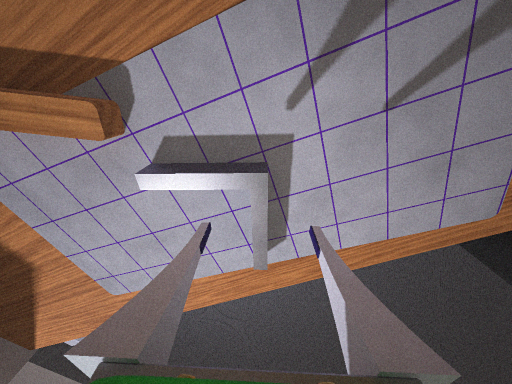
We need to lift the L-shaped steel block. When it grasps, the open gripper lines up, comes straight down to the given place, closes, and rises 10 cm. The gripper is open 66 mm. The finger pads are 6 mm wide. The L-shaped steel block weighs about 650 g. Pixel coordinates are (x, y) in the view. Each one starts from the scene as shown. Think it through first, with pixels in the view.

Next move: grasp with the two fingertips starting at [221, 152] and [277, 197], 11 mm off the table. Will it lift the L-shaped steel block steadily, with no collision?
Way in: clear.
The fingers overlap it by 14 mm from their tips.
They meet a corner or a slope.
That's too steep for friction to hold.
Answer: No

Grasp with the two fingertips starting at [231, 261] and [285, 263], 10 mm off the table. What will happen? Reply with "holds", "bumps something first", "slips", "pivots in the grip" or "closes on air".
Way in: clear.
Between the pads: nothing. They close 4 mm to the side of it.
Answer: closes on air

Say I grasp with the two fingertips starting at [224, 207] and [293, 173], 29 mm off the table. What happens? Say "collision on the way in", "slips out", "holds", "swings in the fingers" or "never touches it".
Way in: clear.
Between the pads: nothing. They close 4 mm short of it.
Answer: never touches it

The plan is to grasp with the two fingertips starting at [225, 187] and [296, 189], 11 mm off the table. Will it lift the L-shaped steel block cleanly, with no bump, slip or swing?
Way in: clear.
The fingers overlap it by 14 mm from their tips.
Width at the pads: 14 mm
Once gripped, the pads press on it head-on.
Weight: about 650 g
Center of mass: [233, 202], 29 mm horizontally from the middle of where it's gripped
The pads can hold that.
Answer: Yes.

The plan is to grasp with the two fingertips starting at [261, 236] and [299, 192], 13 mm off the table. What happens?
Way in: a finger hits the L-shaped steel block at [263, 246].
Answer: A finger hits the L-shaped steel block on the way in.
